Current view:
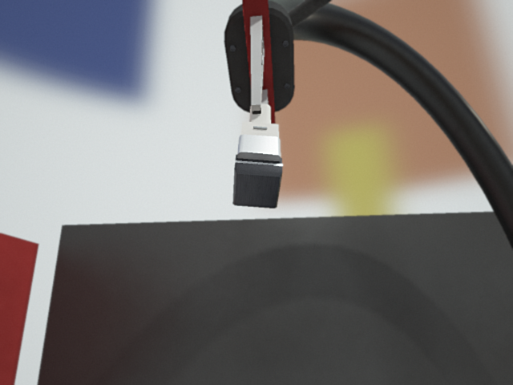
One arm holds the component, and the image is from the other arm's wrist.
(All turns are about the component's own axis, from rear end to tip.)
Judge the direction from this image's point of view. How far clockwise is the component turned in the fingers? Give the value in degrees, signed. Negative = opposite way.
10
